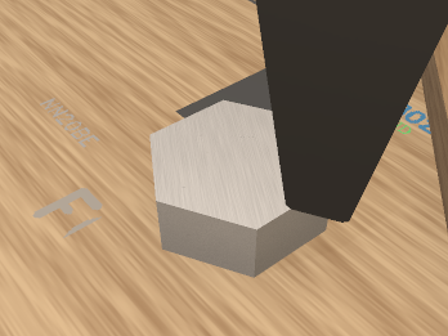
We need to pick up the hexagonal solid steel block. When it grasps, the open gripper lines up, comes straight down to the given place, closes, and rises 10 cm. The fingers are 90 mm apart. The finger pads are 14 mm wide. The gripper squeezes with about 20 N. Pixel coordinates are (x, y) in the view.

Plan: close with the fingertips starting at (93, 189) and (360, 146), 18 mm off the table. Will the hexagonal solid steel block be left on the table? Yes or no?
No
